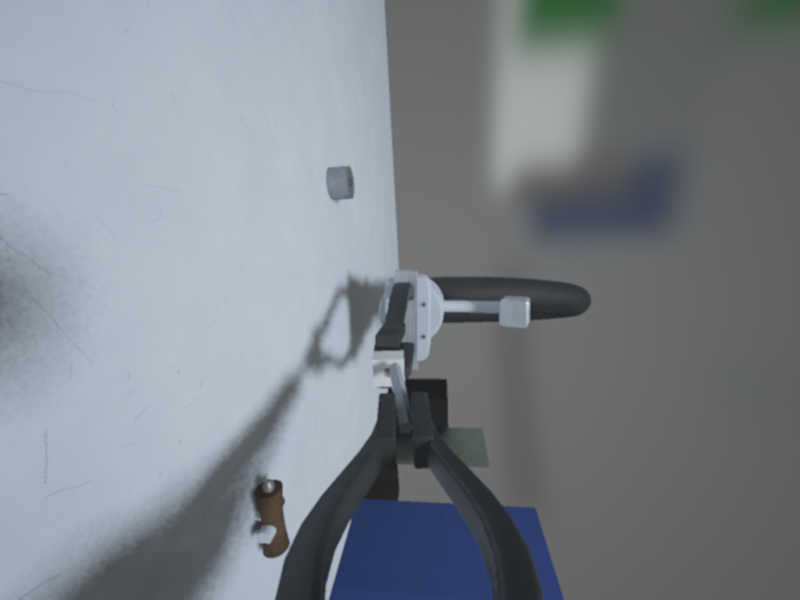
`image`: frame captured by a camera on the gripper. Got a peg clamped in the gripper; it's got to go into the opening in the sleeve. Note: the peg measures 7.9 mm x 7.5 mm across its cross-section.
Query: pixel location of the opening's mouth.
[388, 373]
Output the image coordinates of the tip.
[394, 367]
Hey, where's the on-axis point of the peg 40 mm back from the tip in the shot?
[403, 414]
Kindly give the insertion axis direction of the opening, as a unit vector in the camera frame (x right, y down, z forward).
[-0.01, -0.31, 0.95]
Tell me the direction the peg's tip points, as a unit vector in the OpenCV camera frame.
[-0.14, -0.44, 0.89]
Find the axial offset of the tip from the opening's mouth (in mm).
6.6 mm
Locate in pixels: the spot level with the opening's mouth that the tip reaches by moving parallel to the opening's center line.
[394, 362]
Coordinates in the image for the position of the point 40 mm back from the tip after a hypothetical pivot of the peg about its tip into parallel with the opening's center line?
[393, 406]
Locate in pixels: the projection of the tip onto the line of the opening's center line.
[388, 378]
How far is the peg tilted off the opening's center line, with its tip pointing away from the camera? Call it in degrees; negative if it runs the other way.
-7.7
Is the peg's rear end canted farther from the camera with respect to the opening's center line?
Yes
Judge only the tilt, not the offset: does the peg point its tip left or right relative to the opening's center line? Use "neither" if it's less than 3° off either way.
Left
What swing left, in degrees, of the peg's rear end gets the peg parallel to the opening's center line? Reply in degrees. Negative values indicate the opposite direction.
7.7
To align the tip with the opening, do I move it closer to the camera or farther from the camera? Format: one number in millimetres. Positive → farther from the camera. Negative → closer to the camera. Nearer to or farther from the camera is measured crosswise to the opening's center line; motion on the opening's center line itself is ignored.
8.1
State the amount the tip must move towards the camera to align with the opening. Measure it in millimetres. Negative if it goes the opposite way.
-8.1
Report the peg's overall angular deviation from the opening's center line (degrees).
10.9°
